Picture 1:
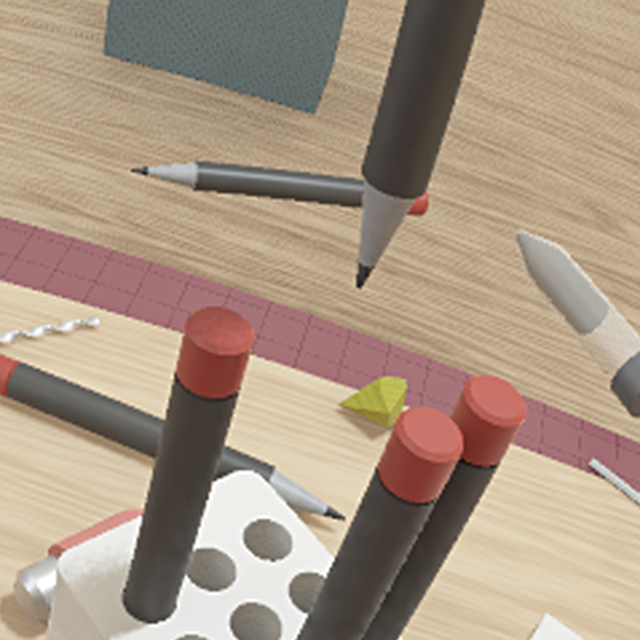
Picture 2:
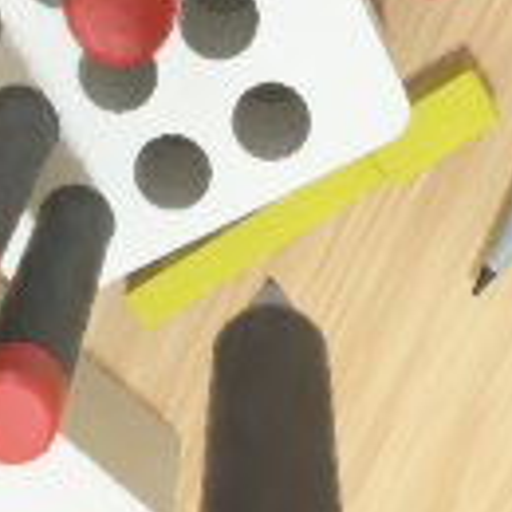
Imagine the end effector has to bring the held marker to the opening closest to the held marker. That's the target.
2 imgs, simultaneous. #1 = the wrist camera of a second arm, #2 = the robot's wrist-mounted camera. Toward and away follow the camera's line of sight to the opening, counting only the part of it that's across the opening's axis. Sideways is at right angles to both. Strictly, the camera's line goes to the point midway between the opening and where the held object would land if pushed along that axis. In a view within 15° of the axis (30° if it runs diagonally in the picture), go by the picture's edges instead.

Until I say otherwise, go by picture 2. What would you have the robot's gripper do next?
It's lined up and straight, so guide it straight in.
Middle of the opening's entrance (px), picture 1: (268, 539)
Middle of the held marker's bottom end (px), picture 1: (358, 286)
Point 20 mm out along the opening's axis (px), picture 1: (288, 487)
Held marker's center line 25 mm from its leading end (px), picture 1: (392, 181)
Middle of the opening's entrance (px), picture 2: (271, 121)
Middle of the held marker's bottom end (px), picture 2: (270, 281)
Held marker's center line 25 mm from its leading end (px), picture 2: (270, 357)
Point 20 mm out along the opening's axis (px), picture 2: (271, 153)
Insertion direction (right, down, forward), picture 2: [0.00, -0.45, 0.89]
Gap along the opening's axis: 80.3 mm
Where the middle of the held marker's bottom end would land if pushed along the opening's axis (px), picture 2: (270, 121)
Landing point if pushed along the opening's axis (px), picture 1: (267, 540)
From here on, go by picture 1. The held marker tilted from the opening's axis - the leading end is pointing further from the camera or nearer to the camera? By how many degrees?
0 degrees
